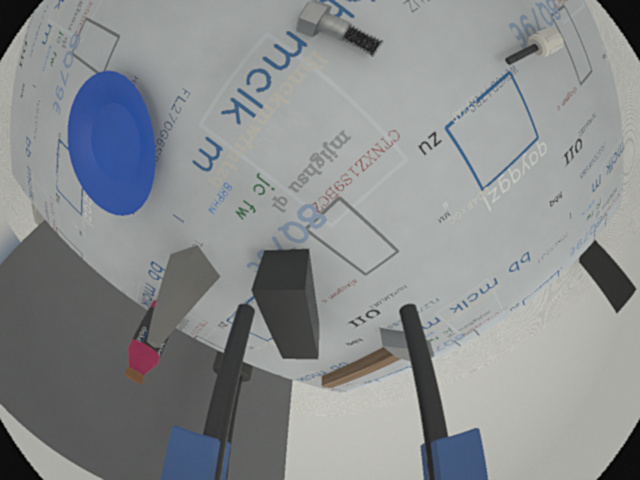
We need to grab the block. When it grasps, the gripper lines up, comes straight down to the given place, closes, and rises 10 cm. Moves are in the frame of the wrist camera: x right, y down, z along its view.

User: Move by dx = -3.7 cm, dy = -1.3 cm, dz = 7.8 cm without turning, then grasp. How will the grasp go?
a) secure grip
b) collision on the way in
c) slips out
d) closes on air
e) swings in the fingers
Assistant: c

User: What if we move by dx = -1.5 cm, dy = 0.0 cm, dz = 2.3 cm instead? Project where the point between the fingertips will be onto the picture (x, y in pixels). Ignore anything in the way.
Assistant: (302, 300)

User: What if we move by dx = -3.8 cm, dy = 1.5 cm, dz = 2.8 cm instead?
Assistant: (270, 317)
